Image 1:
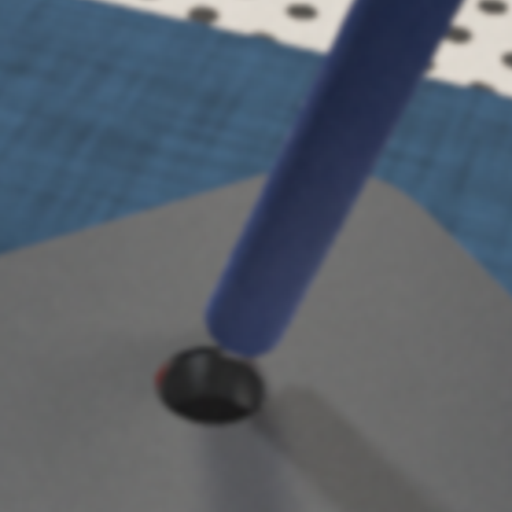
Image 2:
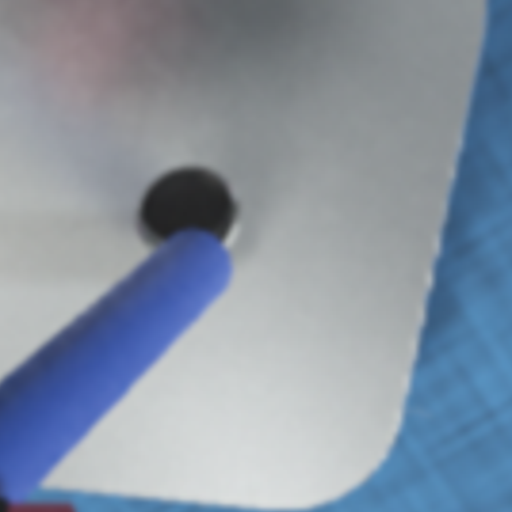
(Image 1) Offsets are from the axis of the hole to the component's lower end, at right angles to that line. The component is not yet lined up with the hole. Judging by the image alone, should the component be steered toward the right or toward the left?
Toward the left
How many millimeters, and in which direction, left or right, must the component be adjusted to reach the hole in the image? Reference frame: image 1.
2.6 mm, left
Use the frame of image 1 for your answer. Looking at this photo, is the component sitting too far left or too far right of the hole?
It's sitting too far right.
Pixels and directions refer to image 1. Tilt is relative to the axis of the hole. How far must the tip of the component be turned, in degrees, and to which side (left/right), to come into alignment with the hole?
12 degrees, right
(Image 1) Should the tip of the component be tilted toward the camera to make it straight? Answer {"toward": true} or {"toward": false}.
{"toward": true}
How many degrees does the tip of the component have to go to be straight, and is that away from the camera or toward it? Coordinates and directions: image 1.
19°, toward the camera
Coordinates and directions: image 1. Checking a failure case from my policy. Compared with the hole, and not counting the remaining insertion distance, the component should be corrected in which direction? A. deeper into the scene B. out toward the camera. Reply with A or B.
B
